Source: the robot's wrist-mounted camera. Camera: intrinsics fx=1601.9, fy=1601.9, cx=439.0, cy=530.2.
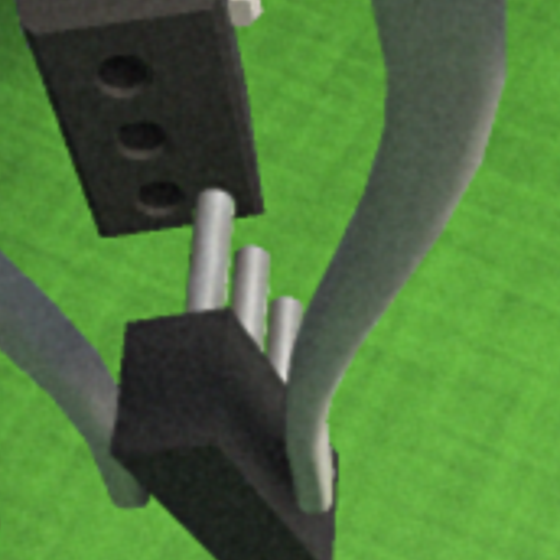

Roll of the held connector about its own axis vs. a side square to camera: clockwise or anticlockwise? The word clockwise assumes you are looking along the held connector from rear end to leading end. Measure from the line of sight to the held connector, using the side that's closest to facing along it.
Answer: Anticlockwise

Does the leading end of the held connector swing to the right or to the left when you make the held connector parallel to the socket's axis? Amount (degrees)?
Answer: 11° left

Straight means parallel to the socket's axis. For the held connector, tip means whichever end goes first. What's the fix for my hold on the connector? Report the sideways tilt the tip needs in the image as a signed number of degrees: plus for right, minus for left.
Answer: -11°

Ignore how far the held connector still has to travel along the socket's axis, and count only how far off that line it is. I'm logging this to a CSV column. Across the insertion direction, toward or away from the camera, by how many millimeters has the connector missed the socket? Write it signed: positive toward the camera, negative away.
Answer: -7.2

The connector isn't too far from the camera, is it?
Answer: Yes, it is.

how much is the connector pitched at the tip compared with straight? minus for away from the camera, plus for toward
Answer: +2°

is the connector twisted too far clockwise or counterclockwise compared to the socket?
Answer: counterclockwise

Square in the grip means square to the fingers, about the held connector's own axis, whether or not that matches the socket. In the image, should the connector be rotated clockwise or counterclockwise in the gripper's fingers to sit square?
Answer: clockwise

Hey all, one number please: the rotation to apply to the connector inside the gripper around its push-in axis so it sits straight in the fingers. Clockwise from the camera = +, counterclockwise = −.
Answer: 16°

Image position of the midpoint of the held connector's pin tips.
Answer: [252, 257]

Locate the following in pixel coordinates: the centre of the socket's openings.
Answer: [142, 140]

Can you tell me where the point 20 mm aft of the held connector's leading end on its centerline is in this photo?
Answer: [240, 390]

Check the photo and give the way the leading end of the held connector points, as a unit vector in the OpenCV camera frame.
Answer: [0.02, -0.90, 0.42]

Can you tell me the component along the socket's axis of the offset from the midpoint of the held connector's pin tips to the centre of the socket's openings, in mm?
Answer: 14.5

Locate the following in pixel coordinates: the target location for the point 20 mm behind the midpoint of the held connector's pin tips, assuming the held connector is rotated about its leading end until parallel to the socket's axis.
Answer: [270, 387]

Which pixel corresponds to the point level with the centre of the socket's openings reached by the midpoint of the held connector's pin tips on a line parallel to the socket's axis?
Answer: [240, 168]

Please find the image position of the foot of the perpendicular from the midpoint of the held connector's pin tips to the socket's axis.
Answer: [152, 231]

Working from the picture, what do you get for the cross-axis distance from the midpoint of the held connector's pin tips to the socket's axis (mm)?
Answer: 14.1
